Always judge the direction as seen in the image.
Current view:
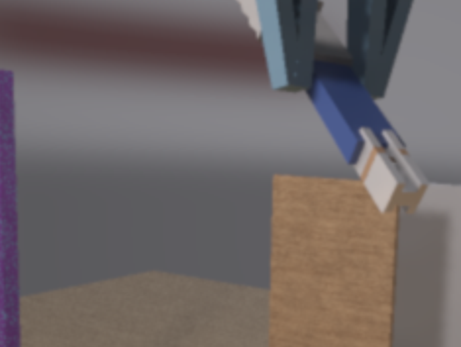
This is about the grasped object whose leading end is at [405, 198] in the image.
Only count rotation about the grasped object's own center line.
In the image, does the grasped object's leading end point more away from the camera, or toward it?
toward
